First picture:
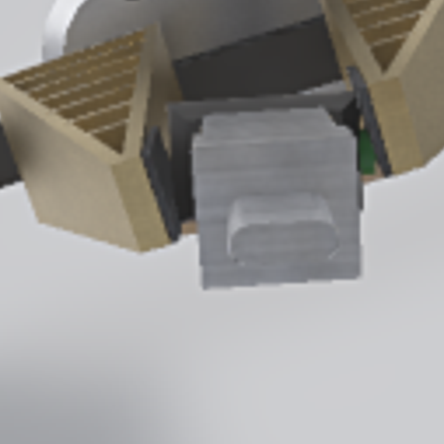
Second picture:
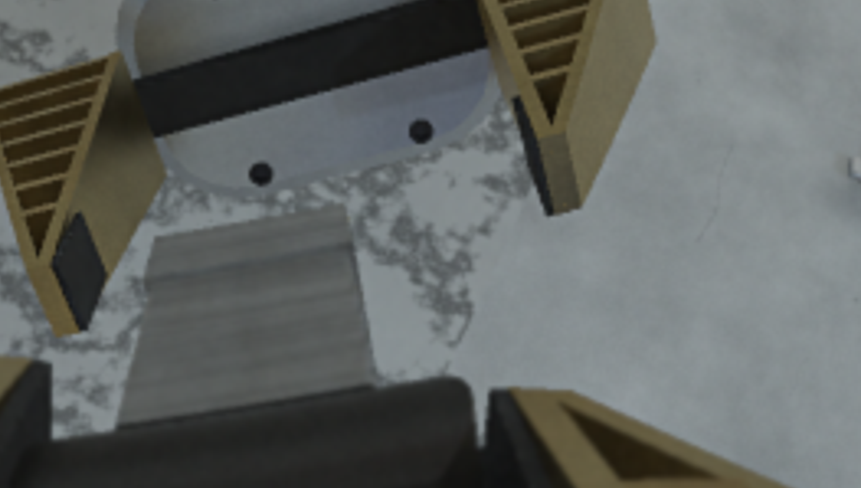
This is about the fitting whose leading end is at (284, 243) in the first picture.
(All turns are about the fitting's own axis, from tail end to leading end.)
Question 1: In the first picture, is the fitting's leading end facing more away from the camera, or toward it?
toward

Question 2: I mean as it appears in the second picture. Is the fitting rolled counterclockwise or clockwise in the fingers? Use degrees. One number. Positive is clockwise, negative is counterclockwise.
-14

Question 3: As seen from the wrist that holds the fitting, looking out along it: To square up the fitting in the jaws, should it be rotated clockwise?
yes
